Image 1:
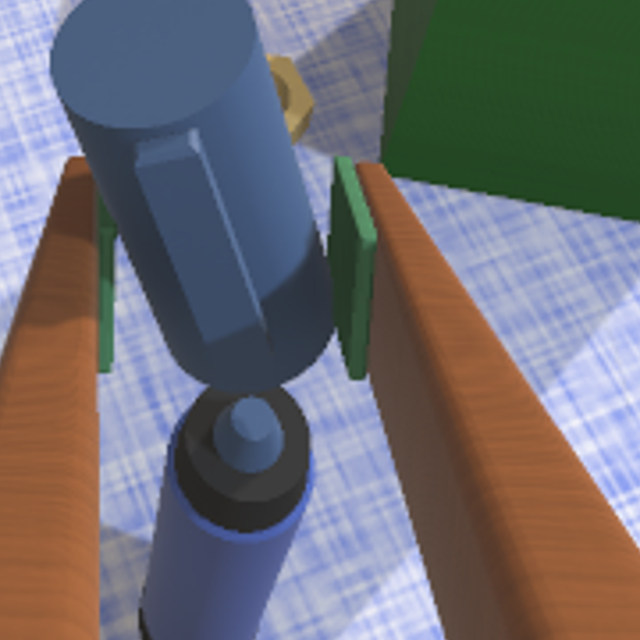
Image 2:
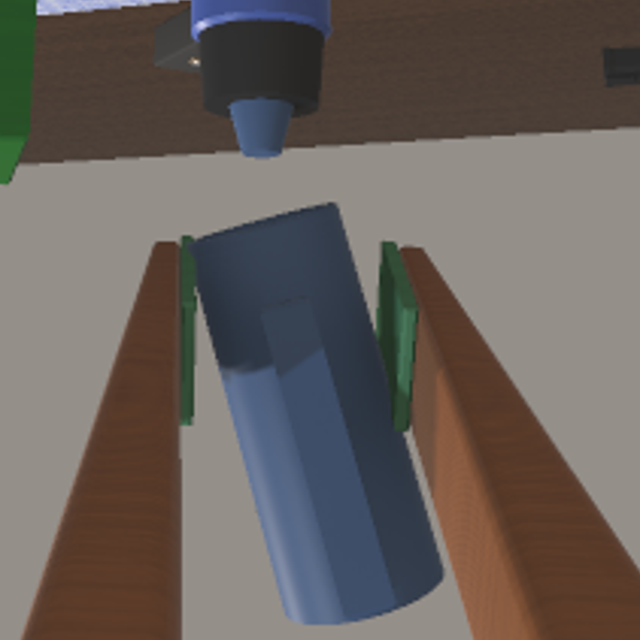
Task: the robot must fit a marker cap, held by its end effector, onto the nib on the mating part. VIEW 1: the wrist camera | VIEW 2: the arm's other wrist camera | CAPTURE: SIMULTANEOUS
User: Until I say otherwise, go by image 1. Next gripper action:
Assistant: Tilt the marker cap's back end 19° right and 5° to the near side, pivoting on its leading end. Shift the marker cap 2.9 mm right and 7.7 mm to the near side. Then slide it straight on.

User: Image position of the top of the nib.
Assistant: (253, 418)

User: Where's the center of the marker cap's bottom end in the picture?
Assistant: (249, 312)

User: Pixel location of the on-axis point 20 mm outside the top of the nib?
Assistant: (275, 338)

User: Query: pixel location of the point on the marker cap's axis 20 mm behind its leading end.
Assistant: (204, 187)

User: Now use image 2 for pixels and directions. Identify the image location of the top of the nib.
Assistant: (261, 154)

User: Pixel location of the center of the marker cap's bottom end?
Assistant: (260, 222)

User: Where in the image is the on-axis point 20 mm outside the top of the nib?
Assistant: (262, 349)

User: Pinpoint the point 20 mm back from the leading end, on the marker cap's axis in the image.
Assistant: (311, 404)

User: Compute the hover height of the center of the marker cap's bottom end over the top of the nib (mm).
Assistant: 5.9

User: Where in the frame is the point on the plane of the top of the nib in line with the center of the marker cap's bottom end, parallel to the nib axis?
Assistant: (260, 169)

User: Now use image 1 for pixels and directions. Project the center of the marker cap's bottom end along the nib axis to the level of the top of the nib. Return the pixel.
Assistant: (244, 335)

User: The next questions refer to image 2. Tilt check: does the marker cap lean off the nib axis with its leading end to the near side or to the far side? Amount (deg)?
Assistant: 12° to the near side

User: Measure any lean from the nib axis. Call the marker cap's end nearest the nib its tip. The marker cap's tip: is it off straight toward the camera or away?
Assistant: Toward, by 12°.
